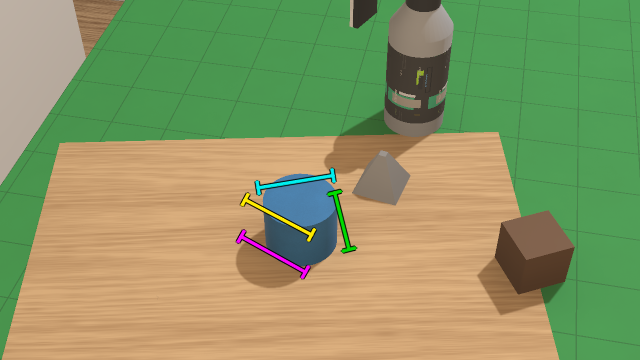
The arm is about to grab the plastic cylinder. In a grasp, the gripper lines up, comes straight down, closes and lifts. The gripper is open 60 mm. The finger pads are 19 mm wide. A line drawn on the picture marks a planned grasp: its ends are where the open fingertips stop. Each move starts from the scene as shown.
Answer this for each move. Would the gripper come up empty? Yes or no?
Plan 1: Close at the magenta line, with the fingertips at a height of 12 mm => Yes
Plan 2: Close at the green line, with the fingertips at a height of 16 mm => Yes
